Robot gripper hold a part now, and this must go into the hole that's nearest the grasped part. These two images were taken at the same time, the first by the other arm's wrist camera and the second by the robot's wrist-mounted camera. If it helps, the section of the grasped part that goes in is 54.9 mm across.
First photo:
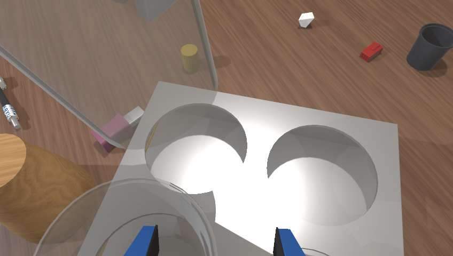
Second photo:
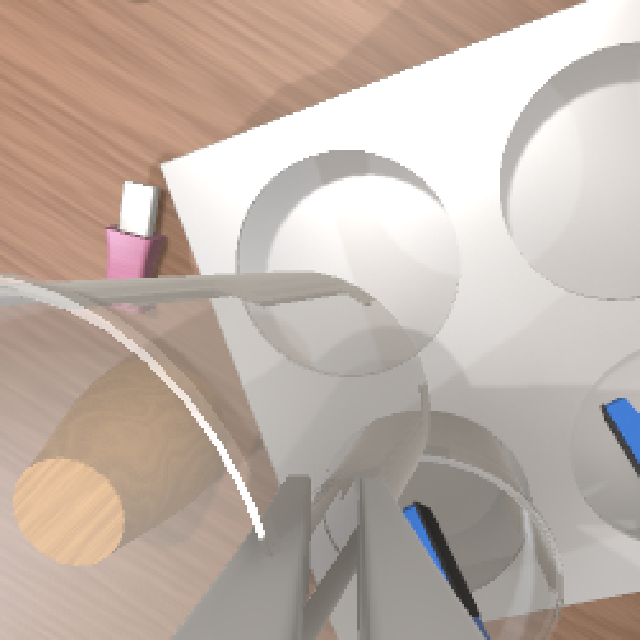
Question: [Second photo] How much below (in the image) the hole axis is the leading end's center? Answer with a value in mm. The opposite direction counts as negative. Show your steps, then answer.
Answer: Leading end at (309, 398), hole at (345, 268)
Gap along the axis ≈ 72.4 mm
Pushed straight in, it lands at (351, 327)
Its miss has a component of 58.6 px toward the bottom of the picture
Scale that way ≈ 3.28 px/mm
Offset = 58.6 / 3.28 = 17.9 mm
Final answer: +17.9
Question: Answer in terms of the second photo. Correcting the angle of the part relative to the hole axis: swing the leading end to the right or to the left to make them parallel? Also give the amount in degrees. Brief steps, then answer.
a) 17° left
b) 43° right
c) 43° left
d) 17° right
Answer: Leading end at (309, 398)
50 mm back along its center line: (167, 484)
If it were straight, that would be at (252, 495)
The difference has a component of 89.3 px to the left
At about 6.13 px/mm, that's 89.3 / 6.13 = 14.6 mm
Its tail end leans asin(14.6 / 50) = 17° that way, so its leading end points to the right
Final answer: a
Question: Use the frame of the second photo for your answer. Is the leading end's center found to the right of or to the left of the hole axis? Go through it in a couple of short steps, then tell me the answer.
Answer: Leading end at (309, 398), hole at (345, 268)
Gap along the axis ≈ 72.4 mm
Pushed straight in, it lands at (351, 327)
Its miss has a component of 6.3 px to the right
Scale that way ≈ 3.28 px/mm
Offset = 6.3 / 3.28 = 1.9 mm
Final answer: right
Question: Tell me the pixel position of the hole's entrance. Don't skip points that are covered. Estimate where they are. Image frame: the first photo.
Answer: (196, 144)
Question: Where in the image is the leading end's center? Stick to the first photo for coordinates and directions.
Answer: (157, 97)
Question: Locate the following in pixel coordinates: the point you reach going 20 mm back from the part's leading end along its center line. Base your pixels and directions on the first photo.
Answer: (134, 61)
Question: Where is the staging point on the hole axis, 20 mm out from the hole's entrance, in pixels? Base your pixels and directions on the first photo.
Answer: (192, 128)
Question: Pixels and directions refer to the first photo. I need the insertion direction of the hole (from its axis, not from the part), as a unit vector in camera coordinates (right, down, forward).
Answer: [0.02, 0.52, 0.85]
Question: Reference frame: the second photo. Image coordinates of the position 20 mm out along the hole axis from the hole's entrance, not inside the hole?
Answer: (335, 278)
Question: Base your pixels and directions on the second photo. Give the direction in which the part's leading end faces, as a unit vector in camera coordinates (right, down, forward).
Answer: [0.44, -0.28, 0.85]
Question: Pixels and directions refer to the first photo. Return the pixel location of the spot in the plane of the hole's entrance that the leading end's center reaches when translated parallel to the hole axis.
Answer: (182, 166)
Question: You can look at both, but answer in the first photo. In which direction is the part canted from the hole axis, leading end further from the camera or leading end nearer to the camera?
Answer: nearer
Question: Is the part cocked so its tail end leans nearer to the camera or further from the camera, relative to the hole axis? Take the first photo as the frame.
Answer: further
